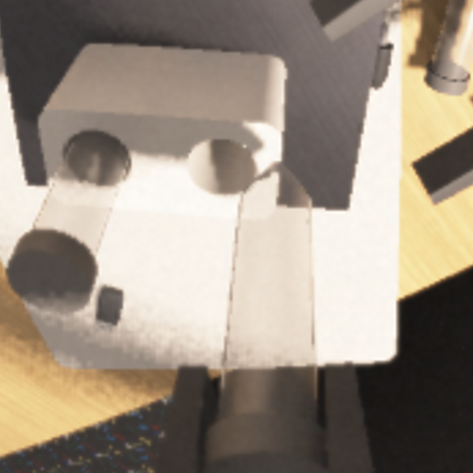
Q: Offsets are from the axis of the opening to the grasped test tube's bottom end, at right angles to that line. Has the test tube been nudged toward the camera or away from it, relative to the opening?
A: Toward it
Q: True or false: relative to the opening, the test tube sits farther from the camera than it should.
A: False
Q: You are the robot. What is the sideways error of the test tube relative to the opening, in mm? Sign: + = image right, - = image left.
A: +15.9 mm
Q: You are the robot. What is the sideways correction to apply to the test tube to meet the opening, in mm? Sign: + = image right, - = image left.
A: -15.9 mm
